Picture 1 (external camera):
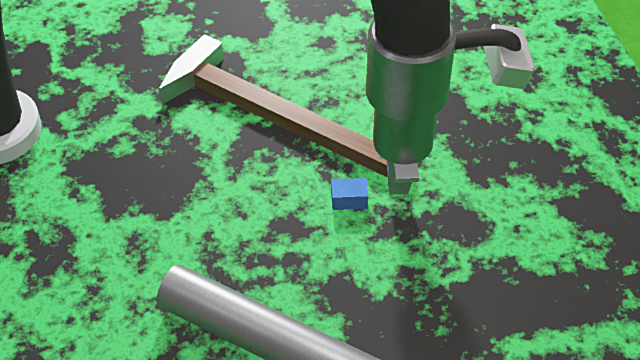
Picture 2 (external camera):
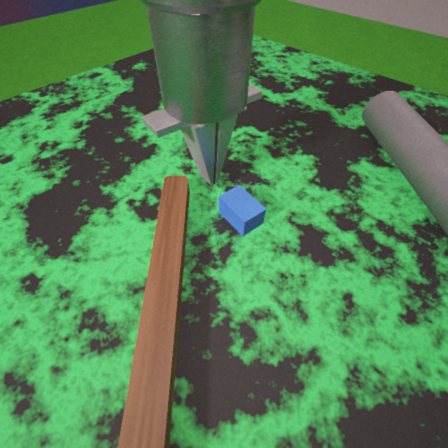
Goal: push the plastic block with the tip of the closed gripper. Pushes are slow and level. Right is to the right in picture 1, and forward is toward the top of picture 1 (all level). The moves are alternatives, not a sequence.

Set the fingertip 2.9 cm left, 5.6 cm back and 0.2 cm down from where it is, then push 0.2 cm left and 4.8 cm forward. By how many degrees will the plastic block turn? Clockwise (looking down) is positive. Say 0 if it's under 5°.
-21

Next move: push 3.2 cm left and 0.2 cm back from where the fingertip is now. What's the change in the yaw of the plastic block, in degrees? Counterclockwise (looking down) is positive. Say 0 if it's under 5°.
0

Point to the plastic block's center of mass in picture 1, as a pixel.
[349, 194]

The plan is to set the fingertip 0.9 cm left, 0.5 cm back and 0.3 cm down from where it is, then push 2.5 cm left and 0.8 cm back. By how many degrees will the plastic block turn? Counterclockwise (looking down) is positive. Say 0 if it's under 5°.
-18

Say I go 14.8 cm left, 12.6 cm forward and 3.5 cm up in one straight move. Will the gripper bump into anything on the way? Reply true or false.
false

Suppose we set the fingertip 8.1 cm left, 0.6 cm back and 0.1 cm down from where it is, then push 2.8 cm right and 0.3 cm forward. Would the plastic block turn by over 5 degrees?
No.

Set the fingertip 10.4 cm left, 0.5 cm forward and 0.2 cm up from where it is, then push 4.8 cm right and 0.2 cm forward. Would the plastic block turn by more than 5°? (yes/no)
yes

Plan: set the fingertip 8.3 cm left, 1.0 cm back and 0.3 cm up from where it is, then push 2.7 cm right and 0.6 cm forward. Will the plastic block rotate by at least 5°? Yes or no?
No

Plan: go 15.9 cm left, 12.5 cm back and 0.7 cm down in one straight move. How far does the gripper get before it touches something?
About 2.5 cm

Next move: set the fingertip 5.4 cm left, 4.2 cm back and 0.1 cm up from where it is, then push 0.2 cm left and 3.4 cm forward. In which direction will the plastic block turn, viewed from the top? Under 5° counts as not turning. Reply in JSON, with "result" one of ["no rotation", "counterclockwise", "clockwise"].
{"result": "clockwise"}

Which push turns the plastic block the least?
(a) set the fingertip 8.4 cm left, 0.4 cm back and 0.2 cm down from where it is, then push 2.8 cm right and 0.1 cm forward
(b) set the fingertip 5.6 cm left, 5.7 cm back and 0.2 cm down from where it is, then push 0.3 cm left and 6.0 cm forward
(a)

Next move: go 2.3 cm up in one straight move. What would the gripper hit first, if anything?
Nothing
